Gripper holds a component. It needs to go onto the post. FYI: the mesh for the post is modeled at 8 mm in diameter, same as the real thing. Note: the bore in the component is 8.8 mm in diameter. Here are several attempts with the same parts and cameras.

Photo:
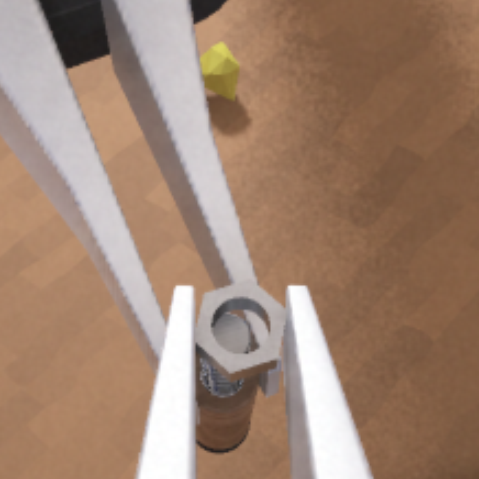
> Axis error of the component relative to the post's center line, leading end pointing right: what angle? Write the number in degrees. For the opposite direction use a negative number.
+1.4
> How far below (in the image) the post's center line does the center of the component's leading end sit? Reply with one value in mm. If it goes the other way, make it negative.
+0.1
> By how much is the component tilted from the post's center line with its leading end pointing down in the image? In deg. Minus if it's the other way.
0.0
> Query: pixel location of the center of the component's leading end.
(240, 336)
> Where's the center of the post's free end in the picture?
(226, 336)
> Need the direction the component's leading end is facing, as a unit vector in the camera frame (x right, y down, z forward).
[0.03, 0.33, 0.94]
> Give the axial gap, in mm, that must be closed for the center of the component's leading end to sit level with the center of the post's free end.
Can't tell exactly from nearly end-on: probably 0 to 4 mm. A side view would help.

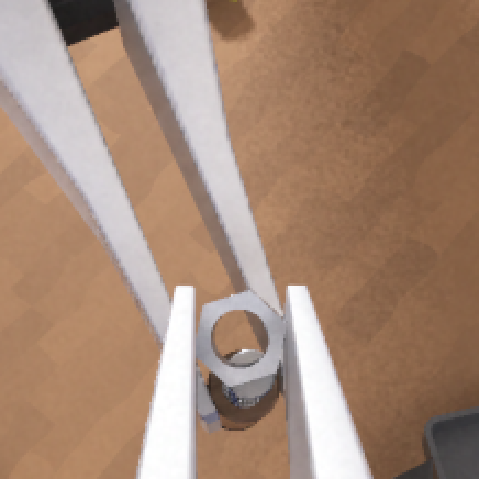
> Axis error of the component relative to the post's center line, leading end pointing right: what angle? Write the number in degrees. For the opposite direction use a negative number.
+5.2
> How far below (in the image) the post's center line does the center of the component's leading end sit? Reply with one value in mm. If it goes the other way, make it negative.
-5.8
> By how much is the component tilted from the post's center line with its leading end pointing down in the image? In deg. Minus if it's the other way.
-10.0
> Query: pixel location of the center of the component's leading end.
(242, 335)
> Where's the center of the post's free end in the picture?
(250, 373)
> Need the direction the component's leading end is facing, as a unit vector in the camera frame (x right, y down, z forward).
[0.10, 0.03, 0.99]
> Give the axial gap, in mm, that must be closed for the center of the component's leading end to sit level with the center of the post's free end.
Can't tell exactly from nearly end-on: probably 0 to 5 mm. A side view would help.

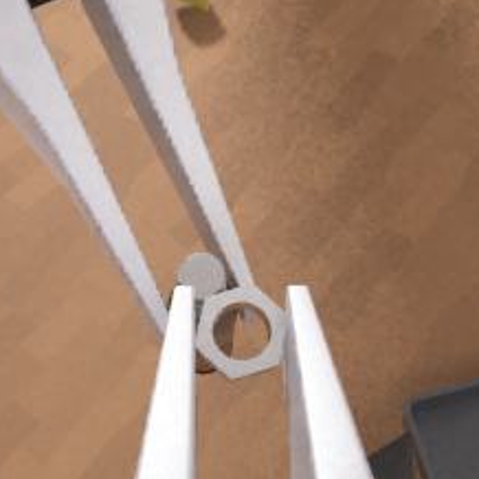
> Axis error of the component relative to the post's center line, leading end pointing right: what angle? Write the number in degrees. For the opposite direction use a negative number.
-0.7
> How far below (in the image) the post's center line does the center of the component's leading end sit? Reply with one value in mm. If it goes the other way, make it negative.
+11.0
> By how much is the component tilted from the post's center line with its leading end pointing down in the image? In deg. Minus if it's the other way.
-1.9
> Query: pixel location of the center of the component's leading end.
(239, 336)
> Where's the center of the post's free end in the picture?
(202, 275)
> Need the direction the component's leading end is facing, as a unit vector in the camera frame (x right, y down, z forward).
[0.00, 0.21, 0.98]
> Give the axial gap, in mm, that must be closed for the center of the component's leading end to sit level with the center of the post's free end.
Can't tell exactly from nearly end-on: probably 0 to 10 mm. A side view would help.
